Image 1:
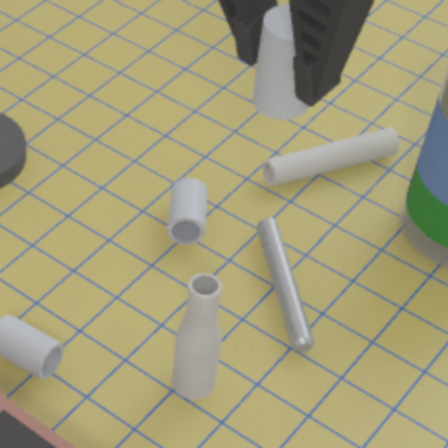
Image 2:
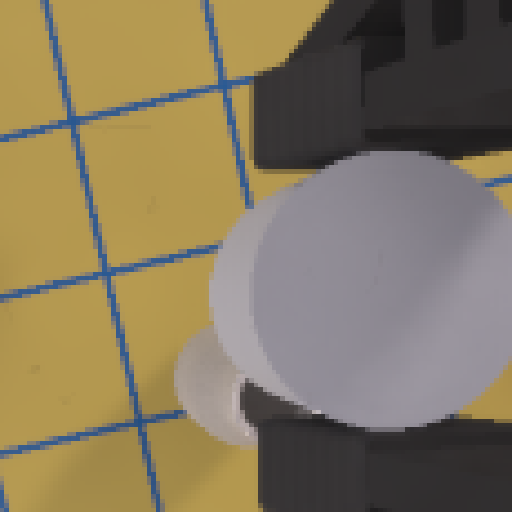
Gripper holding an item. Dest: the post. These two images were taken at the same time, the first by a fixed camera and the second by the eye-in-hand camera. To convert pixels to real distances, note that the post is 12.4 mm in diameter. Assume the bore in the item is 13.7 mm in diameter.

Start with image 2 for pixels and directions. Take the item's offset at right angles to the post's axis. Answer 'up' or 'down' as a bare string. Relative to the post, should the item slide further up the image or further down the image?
down
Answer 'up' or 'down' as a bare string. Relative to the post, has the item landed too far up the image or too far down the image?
up
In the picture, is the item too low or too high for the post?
It's too high in the picture.
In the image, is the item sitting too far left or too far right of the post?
Left
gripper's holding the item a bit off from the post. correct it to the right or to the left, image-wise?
to the right
